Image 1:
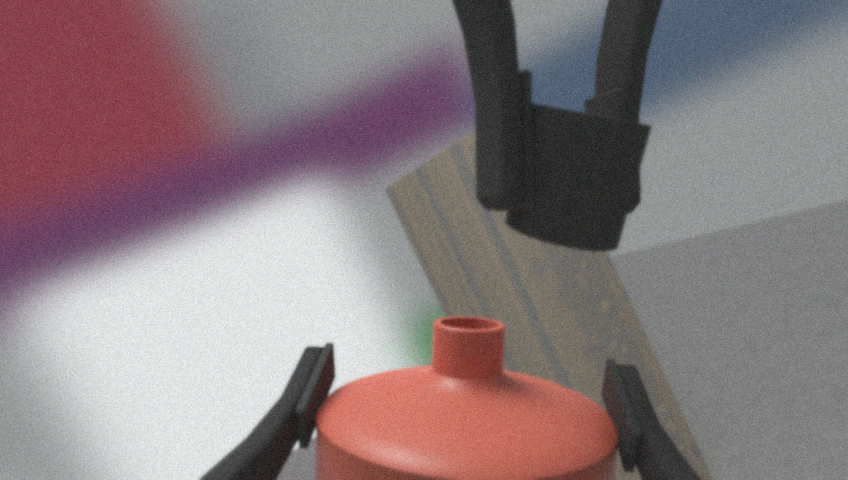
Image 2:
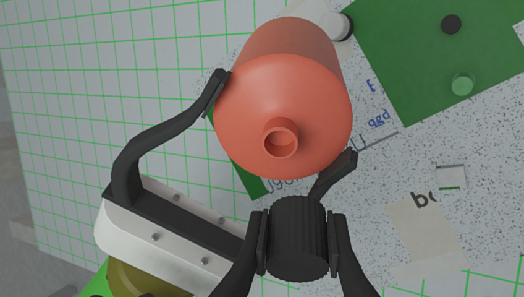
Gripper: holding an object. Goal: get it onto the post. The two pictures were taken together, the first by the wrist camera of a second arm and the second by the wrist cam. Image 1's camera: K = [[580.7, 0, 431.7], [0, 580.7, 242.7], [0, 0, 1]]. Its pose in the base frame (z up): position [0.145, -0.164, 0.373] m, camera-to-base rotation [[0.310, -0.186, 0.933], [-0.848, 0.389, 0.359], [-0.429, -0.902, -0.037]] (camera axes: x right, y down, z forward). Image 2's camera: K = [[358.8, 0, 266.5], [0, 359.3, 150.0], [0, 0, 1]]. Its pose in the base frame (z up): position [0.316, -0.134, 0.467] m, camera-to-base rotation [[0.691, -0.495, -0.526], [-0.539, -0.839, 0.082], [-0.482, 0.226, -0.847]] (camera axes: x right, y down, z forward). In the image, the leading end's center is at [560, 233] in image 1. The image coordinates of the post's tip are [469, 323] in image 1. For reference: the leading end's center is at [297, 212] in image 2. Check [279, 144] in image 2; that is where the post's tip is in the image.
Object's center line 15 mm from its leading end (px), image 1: [581, 148]
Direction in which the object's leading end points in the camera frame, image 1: [-0.18, 0.95, 0.27]
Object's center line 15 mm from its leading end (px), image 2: [297, 251]
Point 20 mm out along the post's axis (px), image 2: [275, 174]
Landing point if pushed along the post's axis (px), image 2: [298, 181]
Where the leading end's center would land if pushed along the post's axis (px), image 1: [554, 338]

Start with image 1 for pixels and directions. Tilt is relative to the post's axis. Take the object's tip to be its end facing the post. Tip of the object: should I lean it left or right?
Right.

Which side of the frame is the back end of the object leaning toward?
Right

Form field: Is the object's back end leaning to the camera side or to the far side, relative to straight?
The back end leans 11.1° to the camera side.

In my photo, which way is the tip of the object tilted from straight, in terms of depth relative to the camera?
Away from the camera

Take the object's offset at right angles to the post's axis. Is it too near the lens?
Yes

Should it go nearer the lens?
No

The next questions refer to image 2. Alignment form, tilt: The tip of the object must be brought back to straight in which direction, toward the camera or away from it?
The tip must be brought back 14.5° away from the camera.
